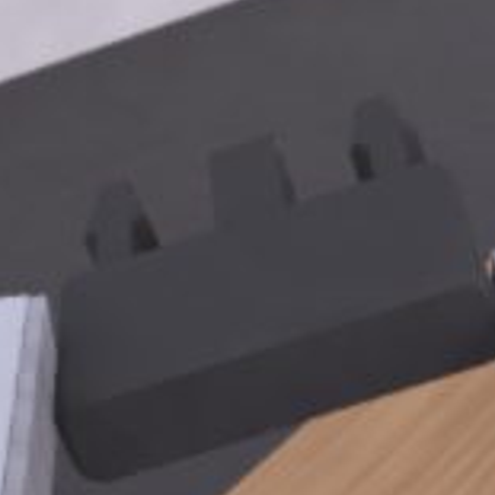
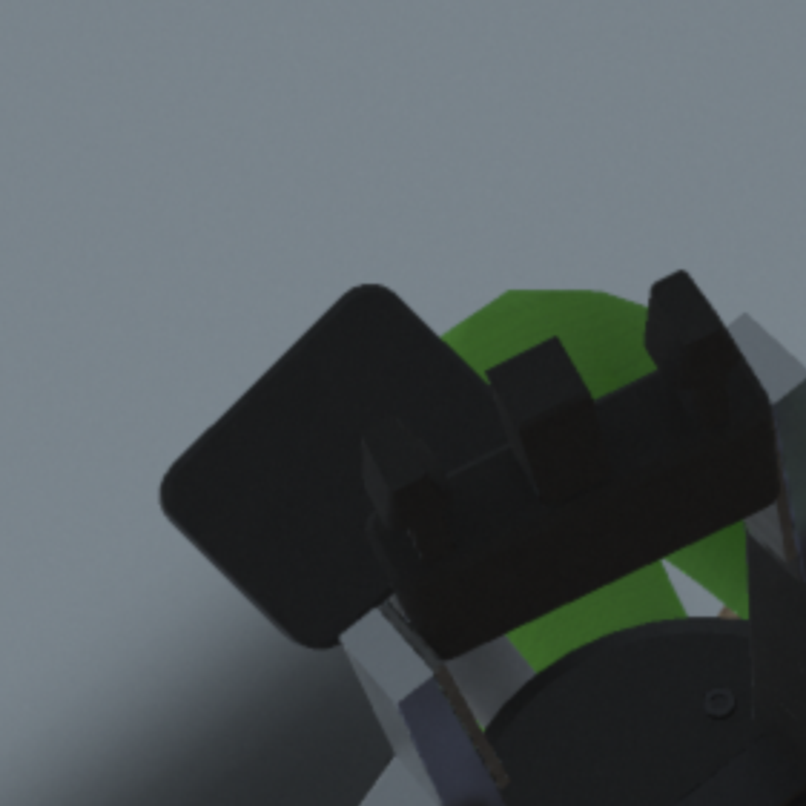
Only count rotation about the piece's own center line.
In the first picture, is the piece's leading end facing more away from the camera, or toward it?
Away
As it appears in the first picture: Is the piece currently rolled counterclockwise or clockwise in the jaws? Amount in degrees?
Counterclockwise, 13°
